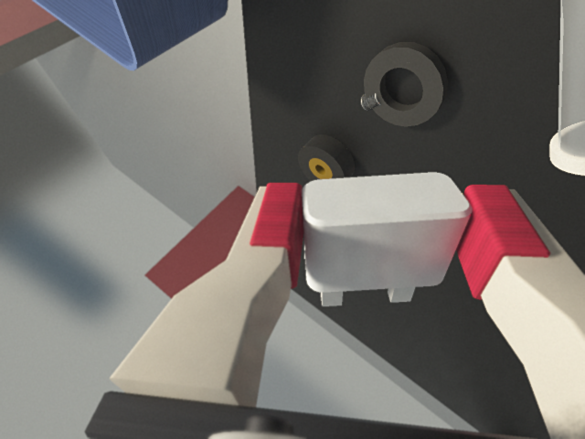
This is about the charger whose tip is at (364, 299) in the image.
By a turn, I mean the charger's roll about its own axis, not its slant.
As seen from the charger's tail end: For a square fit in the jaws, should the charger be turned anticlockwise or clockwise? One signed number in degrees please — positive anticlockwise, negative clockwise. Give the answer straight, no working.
-9
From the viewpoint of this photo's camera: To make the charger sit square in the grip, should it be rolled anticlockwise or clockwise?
clockwise
